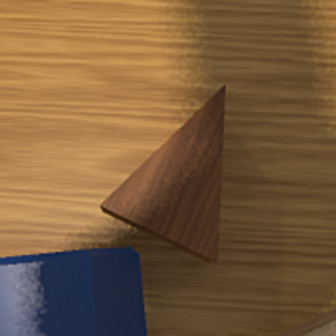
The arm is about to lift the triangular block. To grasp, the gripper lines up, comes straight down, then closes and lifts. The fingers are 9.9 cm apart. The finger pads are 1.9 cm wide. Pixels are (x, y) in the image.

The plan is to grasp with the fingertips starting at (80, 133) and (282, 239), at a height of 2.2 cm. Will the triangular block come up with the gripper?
Yes.
